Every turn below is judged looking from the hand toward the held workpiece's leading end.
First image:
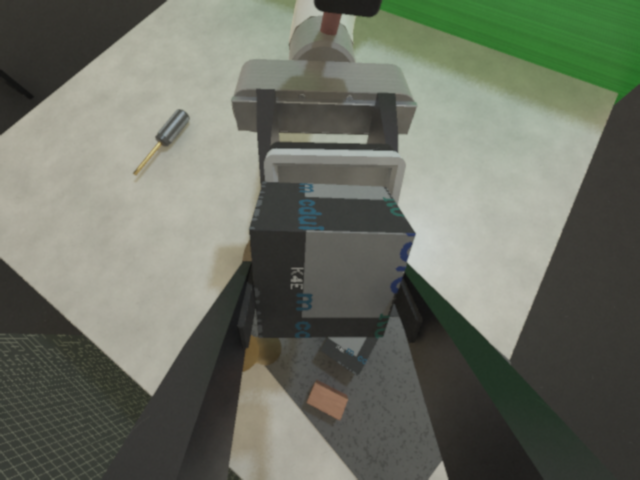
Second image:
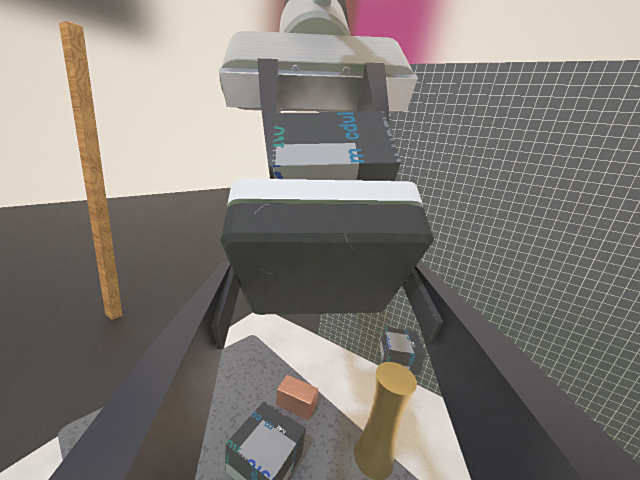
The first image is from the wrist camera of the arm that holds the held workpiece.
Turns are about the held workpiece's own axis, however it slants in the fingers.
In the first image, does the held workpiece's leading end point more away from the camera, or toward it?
Away

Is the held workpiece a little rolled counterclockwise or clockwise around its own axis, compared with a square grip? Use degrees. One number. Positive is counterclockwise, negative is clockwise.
-2

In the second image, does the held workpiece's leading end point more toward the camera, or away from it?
Toward
